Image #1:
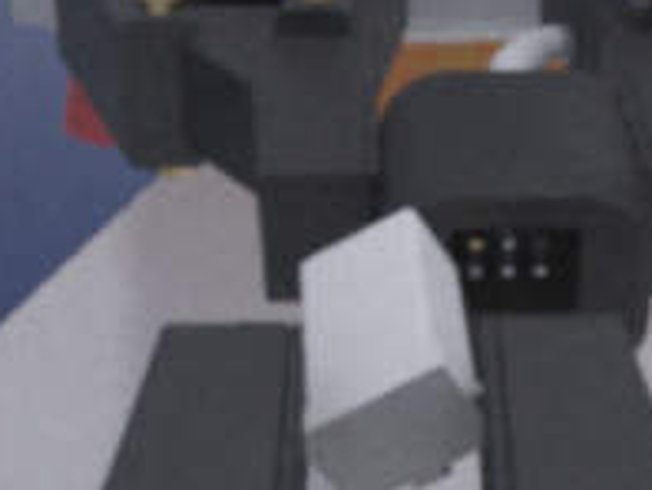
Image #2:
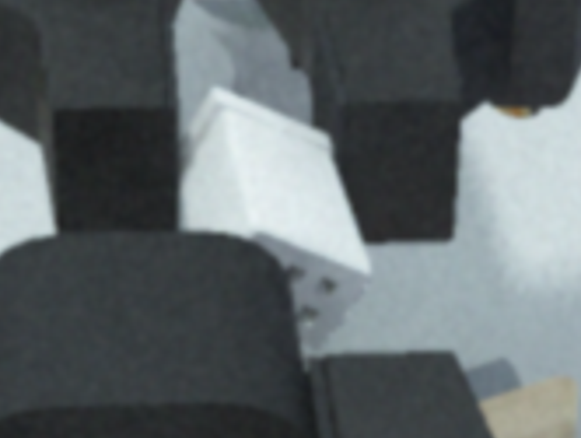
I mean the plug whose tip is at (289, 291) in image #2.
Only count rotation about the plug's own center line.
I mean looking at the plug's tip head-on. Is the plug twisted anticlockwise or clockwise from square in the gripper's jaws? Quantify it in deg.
29.2 degrees clockwise

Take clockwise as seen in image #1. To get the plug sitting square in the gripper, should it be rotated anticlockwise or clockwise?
clockwise
